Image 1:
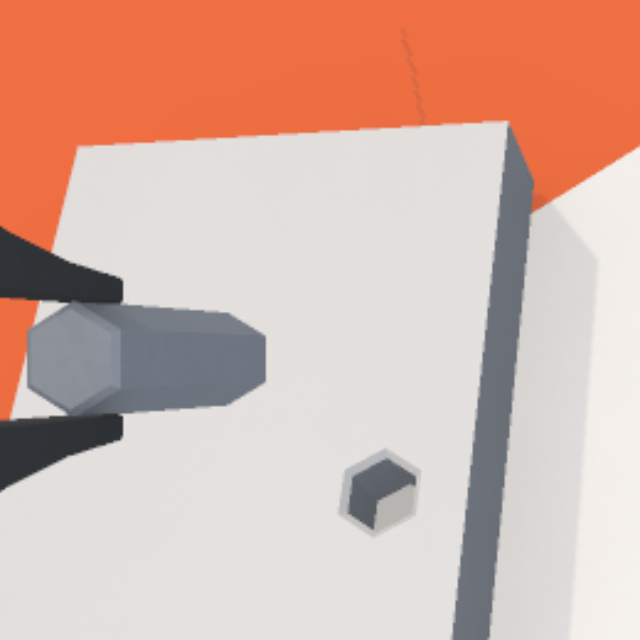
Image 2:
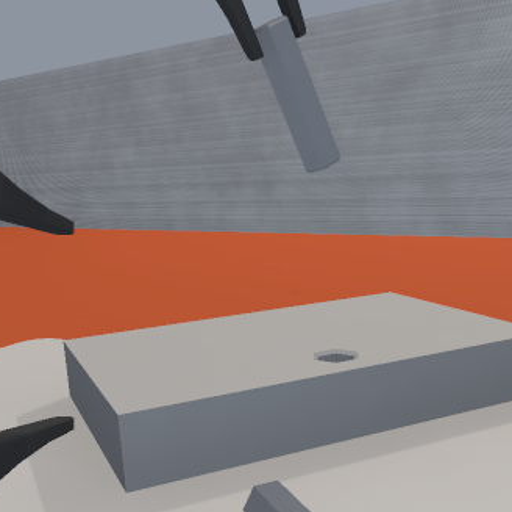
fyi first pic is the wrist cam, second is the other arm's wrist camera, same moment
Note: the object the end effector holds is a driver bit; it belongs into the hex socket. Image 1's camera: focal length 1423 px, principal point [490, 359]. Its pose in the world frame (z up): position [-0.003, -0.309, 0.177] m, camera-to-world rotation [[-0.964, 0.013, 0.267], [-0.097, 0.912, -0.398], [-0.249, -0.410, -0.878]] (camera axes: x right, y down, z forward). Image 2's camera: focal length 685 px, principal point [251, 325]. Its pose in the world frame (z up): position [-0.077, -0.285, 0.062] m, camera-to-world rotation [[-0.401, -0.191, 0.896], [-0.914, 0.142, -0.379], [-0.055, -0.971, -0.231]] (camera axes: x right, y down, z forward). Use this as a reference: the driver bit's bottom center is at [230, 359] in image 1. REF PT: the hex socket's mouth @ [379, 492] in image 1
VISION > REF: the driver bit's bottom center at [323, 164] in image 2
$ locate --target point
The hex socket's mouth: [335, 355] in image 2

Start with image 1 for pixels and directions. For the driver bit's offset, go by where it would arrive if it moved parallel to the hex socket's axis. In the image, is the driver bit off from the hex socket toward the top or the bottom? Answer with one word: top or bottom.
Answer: bottom
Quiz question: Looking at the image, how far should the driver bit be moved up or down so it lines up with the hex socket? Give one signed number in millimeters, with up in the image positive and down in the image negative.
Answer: +1.2 mm
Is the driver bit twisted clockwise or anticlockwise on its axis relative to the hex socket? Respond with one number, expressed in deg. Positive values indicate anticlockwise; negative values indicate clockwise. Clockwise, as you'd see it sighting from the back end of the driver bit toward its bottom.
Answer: 0
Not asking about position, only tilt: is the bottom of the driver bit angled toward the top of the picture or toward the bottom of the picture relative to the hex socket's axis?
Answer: Up
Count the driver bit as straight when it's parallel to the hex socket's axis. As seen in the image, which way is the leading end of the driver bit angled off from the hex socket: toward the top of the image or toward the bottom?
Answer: top
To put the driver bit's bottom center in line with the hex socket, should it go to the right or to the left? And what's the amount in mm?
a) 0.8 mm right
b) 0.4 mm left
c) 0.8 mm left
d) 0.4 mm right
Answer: a
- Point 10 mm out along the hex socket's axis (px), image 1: [353, 465]
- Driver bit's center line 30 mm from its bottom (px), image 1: [78, 359]
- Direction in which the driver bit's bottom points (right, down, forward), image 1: [0.22, 0.00, 0.98]
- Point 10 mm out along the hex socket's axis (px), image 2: [334, 314]
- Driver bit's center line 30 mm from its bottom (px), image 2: [270, 29]
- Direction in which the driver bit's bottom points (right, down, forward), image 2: [0.40, 0.82, 0.41]
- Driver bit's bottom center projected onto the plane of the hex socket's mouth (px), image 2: [329, 355]
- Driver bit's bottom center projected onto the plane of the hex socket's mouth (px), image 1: [373, 502]
